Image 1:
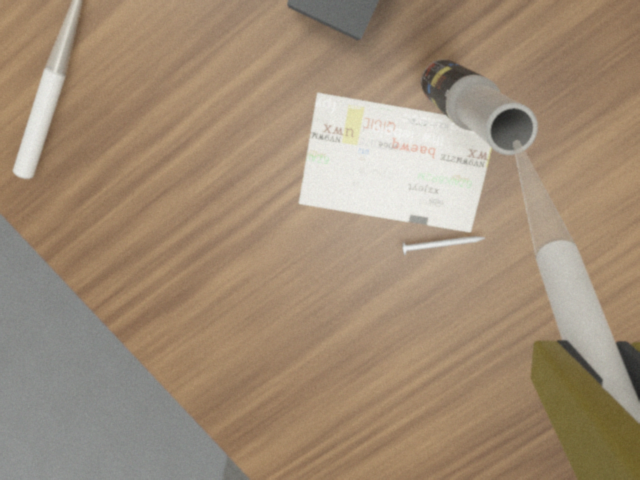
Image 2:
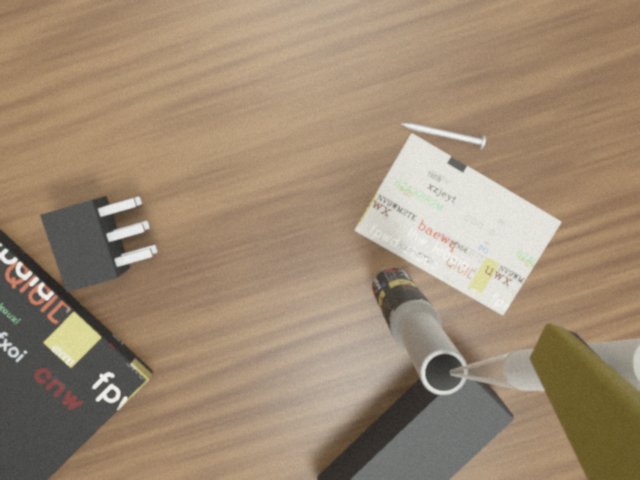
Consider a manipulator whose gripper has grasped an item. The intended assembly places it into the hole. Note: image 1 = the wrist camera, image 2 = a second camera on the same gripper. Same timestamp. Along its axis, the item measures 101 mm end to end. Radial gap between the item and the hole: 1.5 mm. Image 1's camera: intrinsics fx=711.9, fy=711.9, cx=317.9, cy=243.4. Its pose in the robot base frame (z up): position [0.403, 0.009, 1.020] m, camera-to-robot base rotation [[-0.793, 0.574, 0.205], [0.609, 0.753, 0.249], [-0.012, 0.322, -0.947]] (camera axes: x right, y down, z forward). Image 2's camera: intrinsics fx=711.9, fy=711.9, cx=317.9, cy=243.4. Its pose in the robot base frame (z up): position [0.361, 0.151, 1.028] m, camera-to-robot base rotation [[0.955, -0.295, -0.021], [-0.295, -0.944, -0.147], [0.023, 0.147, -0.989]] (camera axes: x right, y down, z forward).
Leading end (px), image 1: (516, 142)
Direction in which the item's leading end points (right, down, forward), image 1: [0.02, -0.64, 0.77]
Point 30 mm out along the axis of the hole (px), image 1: (541, 150)
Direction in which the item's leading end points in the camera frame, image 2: [-0.16, 0.19, 0.97]
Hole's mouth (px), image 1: (511, 129)
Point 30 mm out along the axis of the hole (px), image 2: (466, 408)
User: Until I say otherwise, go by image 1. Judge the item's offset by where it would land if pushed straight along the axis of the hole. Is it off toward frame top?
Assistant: No
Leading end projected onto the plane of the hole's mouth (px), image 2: (447, 365)
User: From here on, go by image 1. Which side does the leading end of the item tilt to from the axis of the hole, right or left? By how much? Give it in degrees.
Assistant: 0.8 degrees right
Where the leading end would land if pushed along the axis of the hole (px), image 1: (510, 138)
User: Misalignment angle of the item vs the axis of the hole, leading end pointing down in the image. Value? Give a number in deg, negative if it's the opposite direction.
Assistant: -20.7
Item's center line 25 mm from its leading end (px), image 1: (535, 195)
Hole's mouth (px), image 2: (444, 372)
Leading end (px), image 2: (452, 372)
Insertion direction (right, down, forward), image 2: [-0.02, -0.15, 0.99]
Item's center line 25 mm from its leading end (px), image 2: (484, 371)
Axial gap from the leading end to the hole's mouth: 7 mm
